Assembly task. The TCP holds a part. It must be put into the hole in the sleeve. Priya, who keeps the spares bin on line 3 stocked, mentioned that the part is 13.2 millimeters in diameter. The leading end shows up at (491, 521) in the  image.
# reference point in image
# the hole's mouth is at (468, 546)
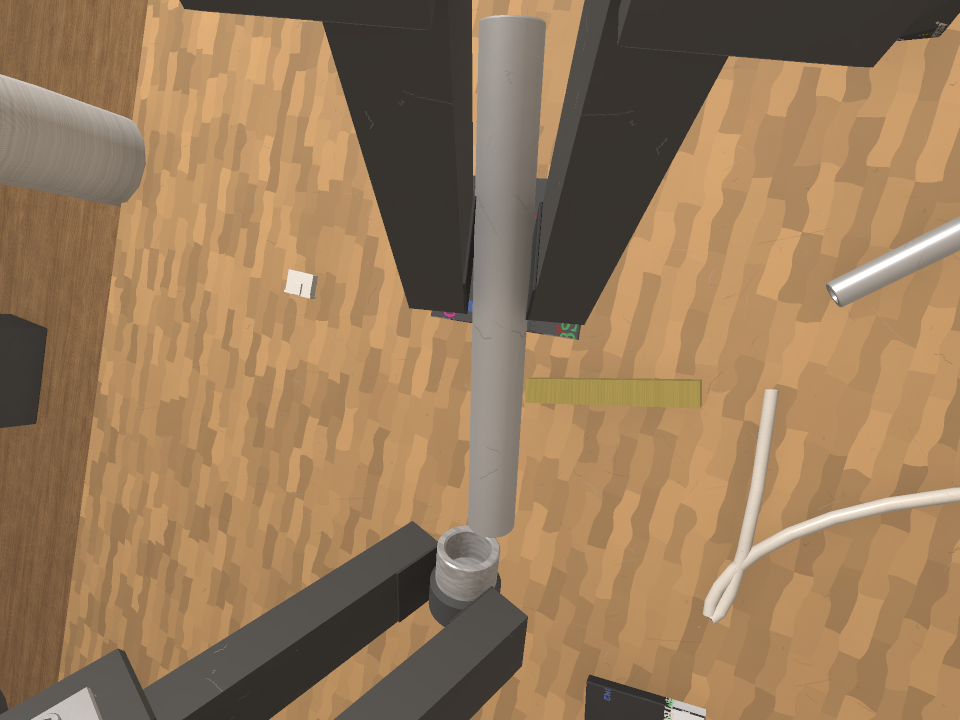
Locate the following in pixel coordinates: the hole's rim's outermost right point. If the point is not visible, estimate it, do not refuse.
(491, 548)
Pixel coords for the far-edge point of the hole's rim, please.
(470, 530)
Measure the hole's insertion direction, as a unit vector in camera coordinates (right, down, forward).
[-0.08, 0.91, 0.40]
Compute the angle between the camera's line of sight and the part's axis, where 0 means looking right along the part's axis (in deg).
50
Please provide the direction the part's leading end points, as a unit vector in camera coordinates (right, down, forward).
[-0.03, 0.92, 0.39]
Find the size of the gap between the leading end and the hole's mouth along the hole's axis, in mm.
9.9
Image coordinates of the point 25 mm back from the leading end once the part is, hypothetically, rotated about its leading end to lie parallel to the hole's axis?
(499, 447)
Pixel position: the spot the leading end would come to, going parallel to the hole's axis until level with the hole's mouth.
(488, 548)
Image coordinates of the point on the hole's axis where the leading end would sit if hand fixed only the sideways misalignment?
(471, 519)
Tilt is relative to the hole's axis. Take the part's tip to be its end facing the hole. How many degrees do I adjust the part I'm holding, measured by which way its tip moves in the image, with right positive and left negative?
-3°
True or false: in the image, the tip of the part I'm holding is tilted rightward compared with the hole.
True
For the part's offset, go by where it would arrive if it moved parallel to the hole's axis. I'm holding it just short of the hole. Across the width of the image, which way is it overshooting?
To the right.
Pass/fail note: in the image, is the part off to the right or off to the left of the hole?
Off to the right
